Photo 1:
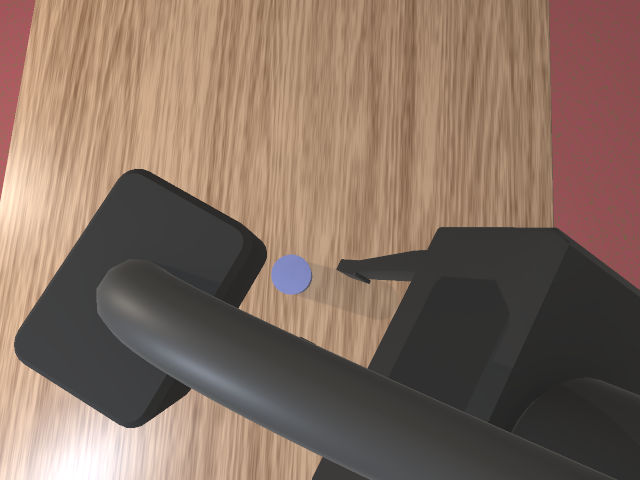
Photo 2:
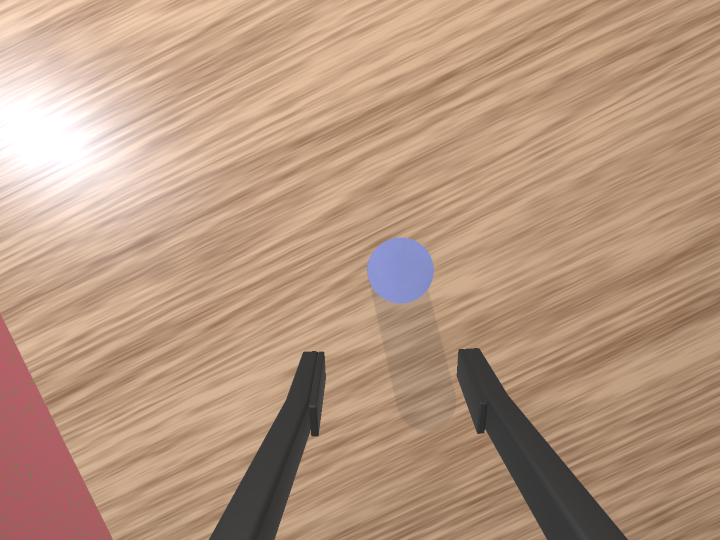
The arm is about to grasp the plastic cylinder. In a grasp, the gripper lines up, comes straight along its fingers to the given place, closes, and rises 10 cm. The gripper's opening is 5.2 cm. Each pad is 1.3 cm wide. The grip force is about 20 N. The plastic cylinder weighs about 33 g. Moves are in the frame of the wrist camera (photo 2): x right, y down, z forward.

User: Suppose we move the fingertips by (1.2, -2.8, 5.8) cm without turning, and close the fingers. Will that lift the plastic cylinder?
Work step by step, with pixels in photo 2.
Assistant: Open fingertips: (357, 288) and (455, 286)
Their height above the table: 2.8 cm
Way in: clear.
The fingers overlap it by 1.7 cm from their tips.
Width at the pads: 3.0 cm
Once gripped, the pads press on it about 15° from head-on.
Weight: about 33 g
Center of mass: (397, 269)
The pads can hold that.
Answer: Yes.
